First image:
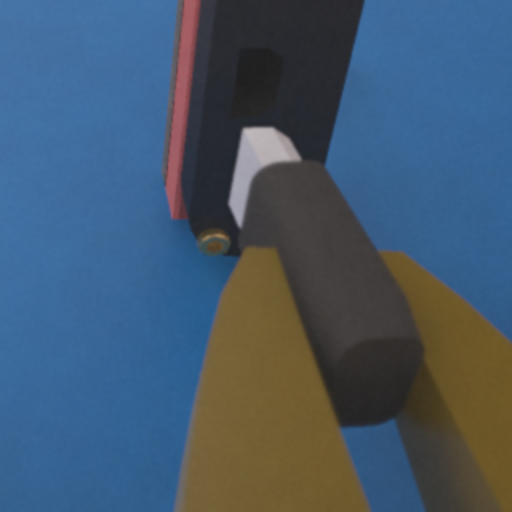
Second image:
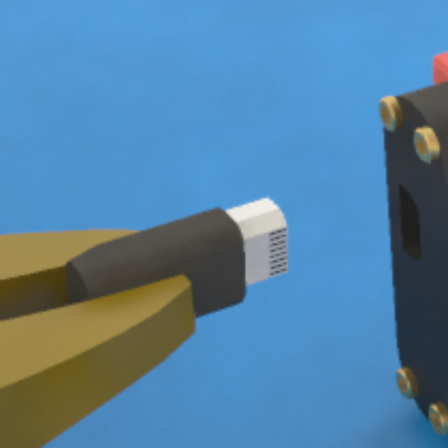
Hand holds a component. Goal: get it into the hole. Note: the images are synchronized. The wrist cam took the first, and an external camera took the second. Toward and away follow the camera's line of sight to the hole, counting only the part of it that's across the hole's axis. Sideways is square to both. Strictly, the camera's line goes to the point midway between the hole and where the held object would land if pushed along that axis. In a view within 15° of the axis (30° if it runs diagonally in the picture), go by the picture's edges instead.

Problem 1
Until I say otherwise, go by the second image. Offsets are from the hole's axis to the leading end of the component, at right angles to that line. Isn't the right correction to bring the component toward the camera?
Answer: Yes
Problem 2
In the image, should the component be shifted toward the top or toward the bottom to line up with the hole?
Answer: Toward the bottom
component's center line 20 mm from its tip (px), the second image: (183, 270)
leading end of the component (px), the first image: (258, 165)
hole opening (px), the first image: (257, 83)
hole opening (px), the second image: (410, 225)
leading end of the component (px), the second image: (279, 239)
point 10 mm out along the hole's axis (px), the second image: (364, 240)
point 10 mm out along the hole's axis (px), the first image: (271, 117)
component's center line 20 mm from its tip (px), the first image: (306, 256)
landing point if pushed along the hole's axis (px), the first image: (225, 73)
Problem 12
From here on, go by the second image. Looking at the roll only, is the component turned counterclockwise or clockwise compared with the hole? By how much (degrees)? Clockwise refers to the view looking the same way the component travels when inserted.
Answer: 2 degrees clockwise
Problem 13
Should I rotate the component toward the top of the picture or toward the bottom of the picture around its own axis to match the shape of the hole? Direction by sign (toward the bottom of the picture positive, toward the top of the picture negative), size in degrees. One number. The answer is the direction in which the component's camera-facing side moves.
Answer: -2
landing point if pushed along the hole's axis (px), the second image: (395, 201)
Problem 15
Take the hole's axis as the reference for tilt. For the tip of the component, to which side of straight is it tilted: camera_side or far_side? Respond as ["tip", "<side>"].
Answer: ["tip", "far_side"]
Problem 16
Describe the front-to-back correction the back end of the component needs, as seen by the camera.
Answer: Leaning away from the camera
